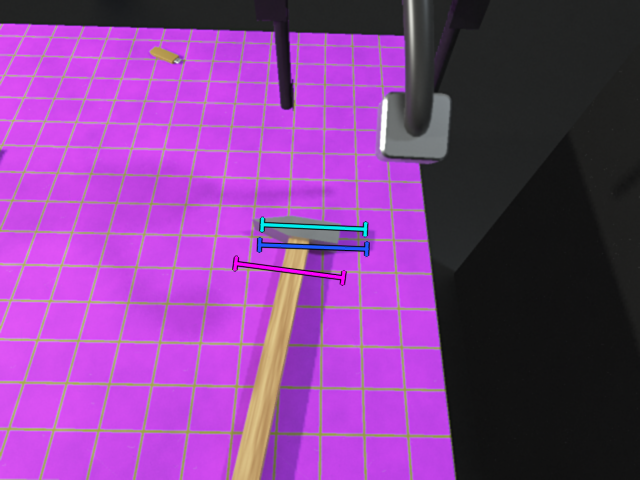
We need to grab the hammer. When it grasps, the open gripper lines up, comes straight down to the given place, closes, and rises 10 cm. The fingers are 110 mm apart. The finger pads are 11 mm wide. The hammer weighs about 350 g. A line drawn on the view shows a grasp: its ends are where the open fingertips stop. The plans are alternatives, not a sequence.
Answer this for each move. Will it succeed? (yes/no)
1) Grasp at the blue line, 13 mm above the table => yes
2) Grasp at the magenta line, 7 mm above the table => yes
